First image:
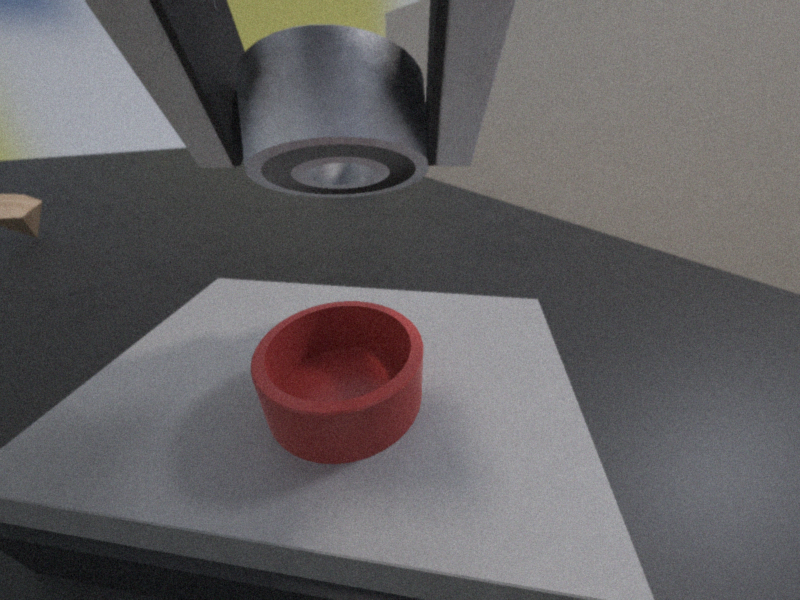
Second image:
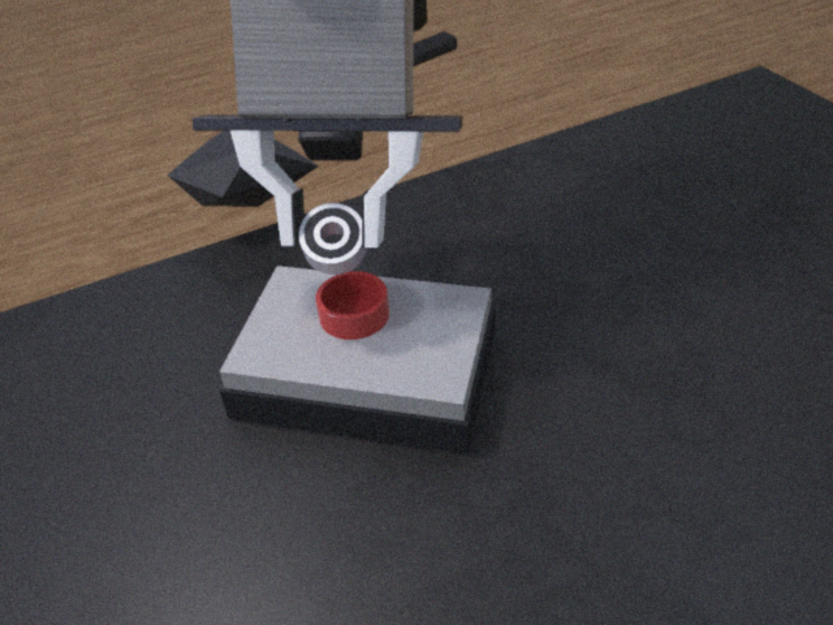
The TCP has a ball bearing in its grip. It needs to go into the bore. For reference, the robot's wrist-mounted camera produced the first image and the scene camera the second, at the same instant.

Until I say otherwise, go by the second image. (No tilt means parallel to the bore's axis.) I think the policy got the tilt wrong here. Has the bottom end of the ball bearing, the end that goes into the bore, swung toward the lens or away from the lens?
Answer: away
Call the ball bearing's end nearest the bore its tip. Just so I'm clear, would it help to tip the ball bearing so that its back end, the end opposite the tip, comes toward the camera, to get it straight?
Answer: No
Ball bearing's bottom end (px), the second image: (335, 245)
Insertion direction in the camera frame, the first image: [0.01, 0.84, 0.54]
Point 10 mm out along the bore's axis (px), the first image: (334, 308)
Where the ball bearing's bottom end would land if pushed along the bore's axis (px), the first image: (357, 332)
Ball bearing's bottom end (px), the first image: (341, 174)
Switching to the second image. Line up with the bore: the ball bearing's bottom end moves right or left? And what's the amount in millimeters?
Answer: Right, 4.5 mm
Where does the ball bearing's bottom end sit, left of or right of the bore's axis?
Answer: Left
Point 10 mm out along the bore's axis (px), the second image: (349, 279)
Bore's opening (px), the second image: (351, 293)
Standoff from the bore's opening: 36.2 mm
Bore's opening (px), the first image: (339, 344)
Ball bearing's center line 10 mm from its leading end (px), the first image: (336, 118)
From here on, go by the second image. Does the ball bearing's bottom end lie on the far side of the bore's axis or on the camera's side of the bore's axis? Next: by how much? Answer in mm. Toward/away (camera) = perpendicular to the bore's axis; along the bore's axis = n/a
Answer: Camera's side, 3.6 mm
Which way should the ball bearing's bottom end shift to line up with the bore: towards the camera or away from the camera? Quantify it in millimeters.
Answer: Away, 3.6 mm
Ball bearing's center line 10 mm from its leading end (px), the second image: (332, 236)
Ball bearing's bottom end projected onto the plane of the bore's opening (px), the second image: (343, 299)
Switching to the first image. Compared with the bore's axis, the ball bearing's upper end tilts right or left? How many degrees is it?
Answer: Right, 2°
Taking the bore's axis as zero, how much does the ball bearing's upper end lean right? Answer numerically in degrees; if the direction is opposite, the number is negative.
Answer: +2
